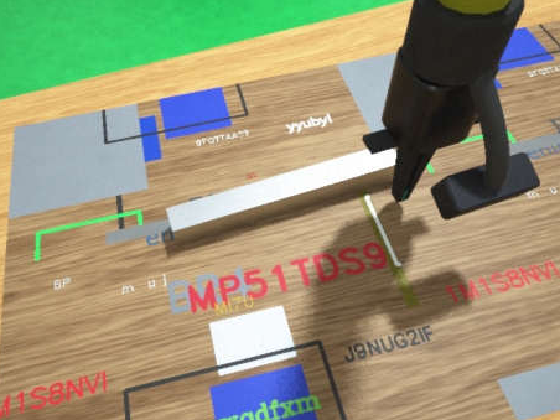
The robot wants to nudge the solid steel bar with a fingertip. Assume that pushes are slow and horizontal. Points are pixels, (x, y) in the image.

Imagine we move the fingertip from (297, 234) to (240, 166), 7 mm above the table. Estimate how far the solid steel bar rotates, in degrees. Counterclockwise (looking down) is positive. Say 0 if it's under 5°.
-29
